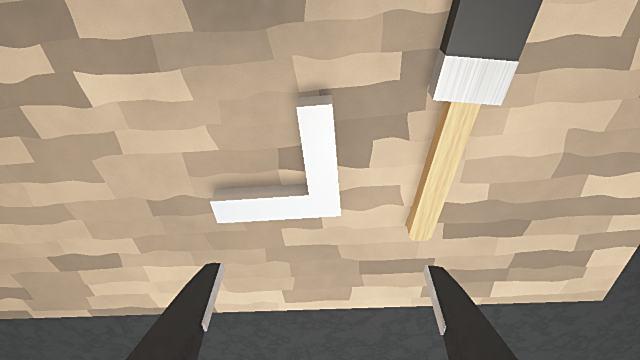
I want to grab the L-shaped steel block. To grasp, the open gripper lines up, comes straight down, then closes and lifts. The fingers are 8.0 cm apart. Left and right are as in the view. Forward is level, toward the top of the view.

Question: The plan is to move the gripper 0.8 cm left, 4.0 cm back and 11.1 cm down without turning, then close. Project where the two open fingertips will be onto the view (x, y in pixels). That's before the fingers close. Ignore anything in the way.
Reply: (258, 182) and (368, 183)

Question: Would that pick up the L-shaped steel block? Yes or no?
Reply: Yes

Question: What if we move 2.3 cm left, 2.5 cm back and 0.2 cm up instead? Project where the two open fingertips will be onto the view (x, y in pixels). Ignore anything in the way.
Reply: (180, 305) and (362, 308)

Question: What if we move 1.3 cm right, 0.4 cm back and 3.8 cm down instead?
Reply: (270, 211) and (432, 212)

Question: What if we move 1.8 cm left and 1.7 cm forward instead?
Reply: (168, 235) and (382, 238)

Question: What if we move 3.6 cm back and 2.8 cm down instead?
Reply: (248, 268) and (399, 270)
